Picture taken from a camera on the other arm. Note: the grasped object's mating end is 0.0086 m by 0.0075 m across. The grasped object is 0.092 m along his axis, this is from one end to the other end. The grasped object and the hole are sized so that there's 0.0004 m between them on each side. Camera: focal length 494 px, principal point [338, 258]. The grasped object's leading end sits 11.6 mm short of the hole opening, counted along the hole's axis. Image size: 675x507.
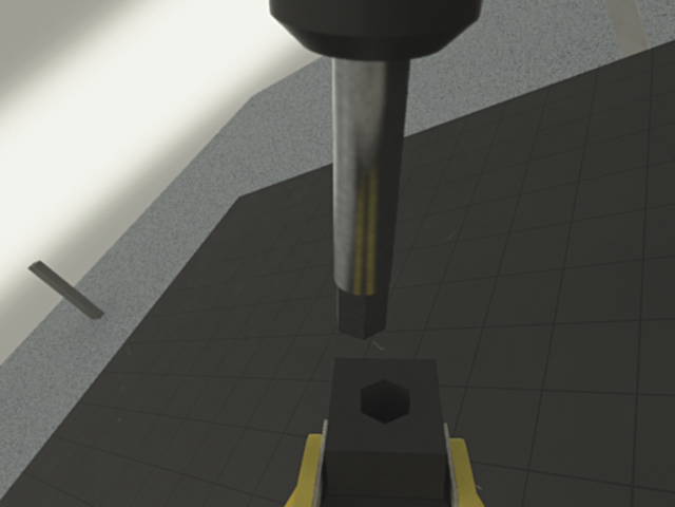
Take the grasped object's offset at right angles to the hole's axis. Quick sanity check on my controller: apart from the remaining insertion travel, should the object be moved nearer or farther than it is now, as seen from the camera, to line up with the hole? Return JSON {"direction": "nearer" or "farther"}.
{"direction": "nearer"}

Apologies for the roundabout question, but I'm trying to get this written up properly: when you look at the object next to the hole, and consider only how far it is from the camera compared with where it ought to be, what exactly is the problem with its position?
It's too far from the camera

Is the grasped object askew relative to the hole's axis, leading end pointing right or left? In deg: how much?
3° left

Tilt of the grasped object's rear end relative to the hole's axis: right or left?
right

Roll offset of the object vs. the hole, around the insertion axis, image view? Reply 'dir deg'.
ccw 9

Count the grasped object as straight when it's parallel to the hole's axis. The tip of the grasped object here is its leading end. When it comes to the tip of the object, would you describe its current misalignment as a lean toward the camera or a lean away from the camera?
Away

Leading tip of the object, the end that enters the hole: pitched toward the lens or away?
Away
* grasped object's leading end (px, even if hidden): [360, 322]
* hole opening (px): [385, 400]
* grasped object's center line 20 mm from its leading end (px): [364, 220]
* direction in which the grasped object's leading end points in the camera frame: [0.00, 0.78, 0.62]
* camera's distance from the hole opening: 8.5 cm
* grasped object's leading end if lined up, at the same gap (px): [384, 348]
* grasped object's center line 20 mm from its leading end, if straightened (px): [356, 213]
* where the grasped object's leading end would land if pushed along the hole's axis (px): [362, 373]
